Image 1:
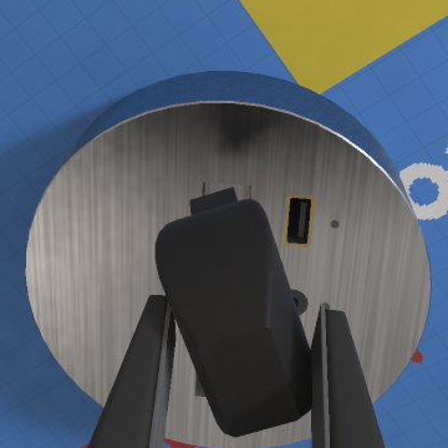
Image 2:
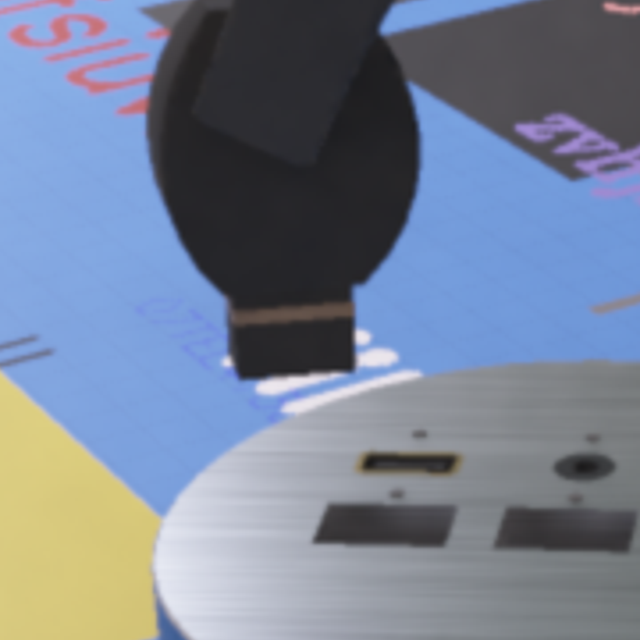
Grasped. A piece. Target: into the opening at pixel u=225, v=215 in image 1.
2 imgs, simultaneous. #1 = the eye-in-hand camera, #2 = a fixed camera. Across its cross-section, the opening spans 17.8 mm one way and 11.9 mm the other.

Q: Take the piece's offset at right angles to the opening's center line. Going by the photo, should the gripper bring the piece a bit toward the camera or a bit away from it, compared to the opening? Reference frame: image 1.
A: A bit away from the camera, 11 mm.

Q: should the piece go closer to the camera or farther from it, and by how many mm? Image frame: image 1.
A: farther from the camera, 11 mm

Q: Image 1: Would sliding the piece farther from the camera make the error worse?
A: No

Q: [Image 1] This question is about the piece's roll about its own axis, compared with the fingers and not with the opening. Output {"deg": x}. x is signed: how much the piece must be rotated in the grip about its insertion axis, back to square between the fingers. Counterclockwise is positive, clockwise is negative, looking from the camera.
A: {"deg": -19}

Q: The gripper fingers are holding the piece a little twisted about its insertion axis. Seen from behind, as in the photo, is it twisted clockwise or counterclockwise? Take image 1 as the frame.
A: Counterclockwise

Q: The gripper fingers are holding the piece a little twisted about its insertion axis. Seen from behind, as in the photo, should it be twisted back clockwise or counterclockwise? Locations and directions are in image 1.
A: Clockwise

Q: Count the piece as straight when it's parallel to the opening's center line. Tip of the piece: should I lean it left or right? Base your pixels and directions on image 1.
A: Right.

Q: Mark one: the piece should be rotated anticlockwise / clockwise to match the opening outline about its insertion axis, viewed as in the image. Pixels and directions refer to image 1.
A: clockwise

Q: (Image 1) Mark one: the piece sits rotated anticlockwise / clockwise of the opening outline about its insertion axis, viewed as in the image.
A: anticlockwise
